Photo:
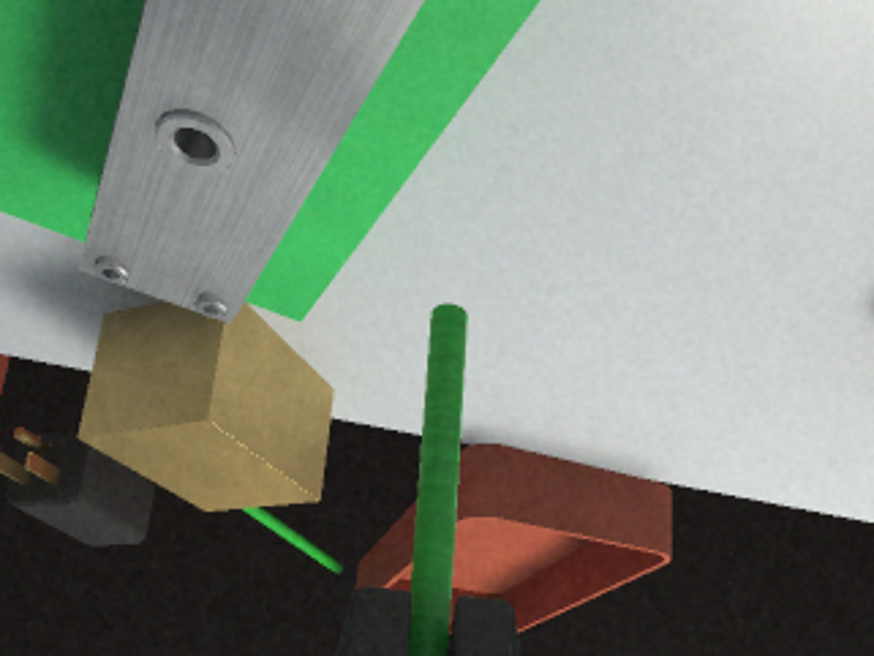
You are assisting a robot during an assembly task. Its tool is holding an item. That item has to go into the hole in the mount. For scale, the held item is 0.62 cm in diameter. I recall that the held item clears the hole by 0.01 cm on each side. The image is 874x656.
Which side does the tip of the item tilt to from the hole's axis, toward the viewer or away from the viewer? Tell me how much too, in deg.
Away, 3 degrees
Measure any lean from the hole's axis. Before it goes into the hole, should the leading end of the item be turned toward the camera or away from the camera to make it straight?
toward
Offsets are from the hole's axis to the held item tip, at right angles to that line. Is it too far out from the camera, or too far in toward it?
Too far out from the camera, 4 mm.
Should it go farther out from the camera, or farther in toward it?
Farther in toward the camera, 4 mm.
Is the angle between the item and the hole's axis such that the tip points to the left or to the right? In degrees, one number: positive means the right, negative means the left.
0
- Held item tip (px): [449, 315]
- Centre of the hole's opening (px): [194, 147]
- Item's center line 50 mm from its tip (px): [430, 597]
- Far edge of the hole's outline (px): [195, 162]
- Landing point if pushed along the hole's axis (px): [457, 228]
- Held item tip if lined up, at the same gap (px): [176, 240]
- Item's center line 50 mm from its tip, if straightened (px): [424, 601]
